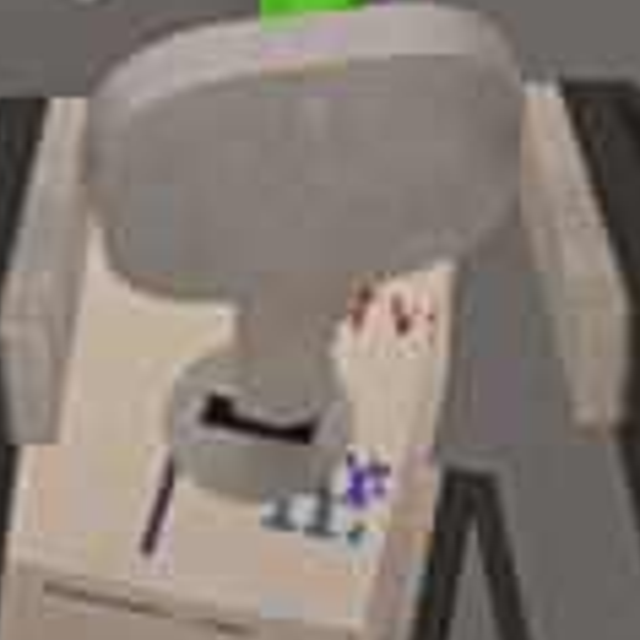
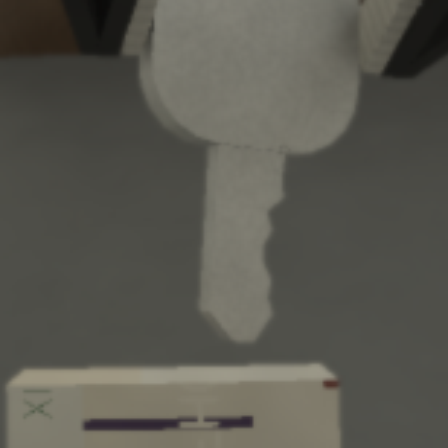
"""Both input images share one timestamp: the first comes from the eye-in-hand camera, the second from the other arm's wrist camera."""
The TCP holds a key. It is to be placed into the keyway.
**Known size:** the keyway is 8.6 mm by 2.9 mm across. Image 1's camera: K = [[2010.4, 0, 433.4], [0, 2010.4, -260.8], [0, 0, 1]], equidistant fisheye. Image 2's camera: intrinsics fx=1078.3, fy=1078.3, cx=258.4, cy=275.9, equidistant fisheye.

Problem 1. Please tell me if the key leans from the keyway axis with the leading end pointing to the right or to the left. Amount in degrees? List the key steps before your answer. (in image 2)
Leading end at [238, 340]
30 mm back along its center line: [253, 63]
If it were straight, that would be at [232, 67]
The difference has a component of 20.6 px to the right
At about 9.15 px/mm, that's 20.6 / 9.15 = 2.3 mm
Its back end leans asin(2.3 / 30) = 4° that way, so its leading end points to the left
Final answer: left, 4 degrees
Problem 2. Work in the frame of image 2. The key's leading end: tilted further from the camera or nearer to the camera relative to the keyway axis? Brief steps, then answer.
Leading end at [238, 340]
30 mm back along its center line: [253, 63]
If it were straight, that would be at [232, 67]
The difference has a component of 4.2 px nearer to the camera
At about 2.57 px/mm, that's 4.2 / 2.57 = 1.6 mm
Its back end leans asin(1.6 / 30) = 3° that way, so its leading end points further from the camera
Final answer: further
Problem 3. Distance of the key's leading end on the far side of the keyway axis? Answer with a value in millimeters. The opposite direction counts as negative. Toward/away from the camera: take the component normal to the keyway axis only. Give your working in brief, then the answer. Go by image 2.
Image 2: leading end at [238, 340], keyway at [215, 367]
Image 1: leading end at [290, 408], keyway at [259, 420]
Let g be the gap along the axis, d the offset away from image 2's camera, and s the offset to the right in image 2
s ≈ 2.5 mm
In image 2 it looks 2.8 mm out along the axis: 1.0 g - 0.01 d = 2.8
In image 1 it looks 0.7 mm out along the axis: 0.5 g + 0.81 d - 0.31 s = 0.7
Solving: g = 2.8 mm, d = 0.1 mm
Final answer: 0.1
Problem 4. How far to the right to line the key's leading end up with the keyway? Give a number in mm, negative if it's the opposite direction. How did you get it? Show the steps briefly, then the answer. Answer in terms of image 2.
Leading end at [238, 340], keyway at [215, 367]
Gap along the axis ≈ 2.8 mm
Pushed straight in, it lands at [238, 366]
Its miss has a component of 23.3 px to the right
Scale that way ≈ 9.43 px/mm
Offset = 23.3 / 9.43 = 2.5 mm
Final answer: -2.5
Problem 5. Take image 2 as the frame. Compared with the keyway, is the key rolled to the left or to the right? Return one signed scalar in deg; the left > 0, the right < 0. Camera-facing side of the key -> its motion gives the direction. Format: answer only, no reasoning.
-24
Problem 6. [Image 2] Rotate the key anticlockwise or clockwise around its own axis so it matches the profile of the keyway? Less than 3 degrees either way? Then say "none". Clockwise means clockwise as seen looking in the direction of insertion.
clockwise
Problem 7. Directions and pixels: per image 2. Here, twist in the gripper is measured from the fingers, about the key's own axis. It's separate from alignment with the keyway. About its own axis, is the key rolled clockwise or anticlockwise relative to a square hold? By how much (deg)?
anticlockwise, 9 degrees
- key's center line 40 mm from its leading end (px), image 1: [310, 97]
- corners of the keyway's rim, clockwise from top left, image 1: [207, 393], [320, 415], [312, 447], [198, 425]
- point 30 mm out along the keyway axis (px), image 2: [210, 91]
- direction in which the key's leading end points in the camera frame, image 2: [-0.05, 1.00, -0.04]
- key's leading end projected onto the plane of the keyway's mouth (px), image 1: [291, 427]
